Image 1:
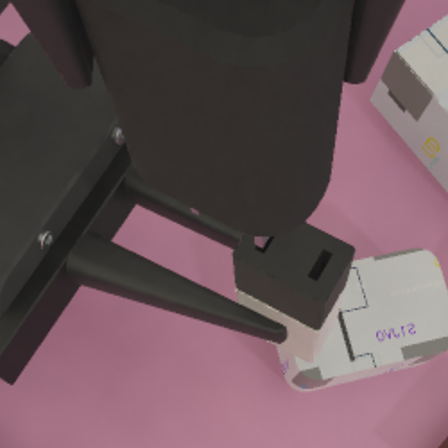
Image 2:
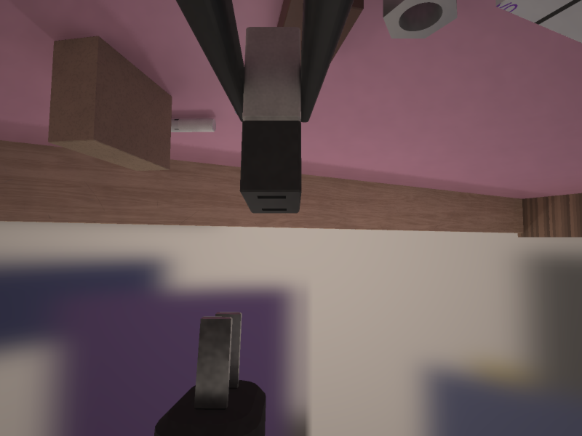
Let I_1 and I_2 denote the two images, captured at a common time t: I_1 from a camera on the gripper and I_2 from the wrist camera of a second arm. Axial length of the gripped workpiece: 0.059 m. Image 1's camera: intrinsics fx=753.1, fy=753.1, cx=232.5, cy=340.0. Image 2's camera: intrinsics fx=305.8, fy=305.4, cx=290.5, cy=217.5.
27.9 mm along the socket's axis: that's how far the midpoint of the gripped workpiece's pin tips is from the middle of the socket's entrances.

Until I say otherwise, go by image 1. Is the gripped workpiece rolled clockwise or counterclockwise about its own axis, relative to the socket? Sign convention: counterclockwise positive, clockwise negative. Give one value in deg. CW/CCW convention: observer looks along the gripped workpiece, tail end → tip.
0

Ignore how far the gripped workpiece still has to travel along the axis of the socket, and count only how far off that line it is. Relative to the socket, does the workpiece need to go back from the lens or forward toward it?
Back from the lens, 6.0 mm.

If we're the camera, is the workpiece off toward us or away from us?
toward us

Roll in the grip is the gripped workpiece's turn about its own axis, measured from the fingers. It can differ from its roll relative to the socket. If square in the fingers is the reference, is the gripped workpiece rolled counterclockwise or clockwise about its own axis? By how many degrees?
30° clockwise

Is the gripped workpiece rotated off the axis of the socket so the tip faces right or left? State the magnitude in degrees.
1° right

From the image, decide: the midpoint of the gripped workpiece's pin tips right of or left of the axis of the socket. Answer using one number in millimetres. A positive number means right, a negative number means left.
-11.0

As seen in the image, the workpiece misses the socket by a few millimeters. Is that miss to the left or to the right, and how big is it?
To the left, 11.0 mm
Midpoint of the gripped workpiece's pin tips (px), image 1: (236, 216)
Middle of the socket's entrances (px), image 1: (293, 251)
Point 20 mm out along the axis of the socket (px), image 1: (297, 206)
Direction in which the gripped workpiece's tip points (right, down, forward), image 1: [0.06, 0.30, 0.95]
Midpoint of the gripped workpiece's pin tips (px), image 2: (223, 314)
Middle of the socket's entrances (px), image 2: (273, 203)
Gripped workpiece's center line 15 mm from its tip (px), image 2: (219, 386)
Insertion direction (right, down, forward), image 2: [0.00, -0.98, 0.22]
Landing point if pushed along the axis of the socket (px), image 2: (228, 196)
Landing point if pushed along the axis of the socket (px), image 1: (241, 277)

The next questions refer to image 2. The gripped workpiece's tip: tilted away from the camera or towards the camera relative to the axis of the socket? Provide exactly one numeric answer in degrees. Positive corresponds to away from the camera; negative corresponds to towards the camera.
1

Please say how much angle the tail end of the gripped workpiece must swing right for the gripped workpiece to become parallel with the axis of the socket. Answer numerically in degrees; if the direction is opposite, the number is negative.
1

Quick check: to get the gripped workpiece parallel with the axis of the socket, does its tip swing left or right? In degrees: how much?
1° left
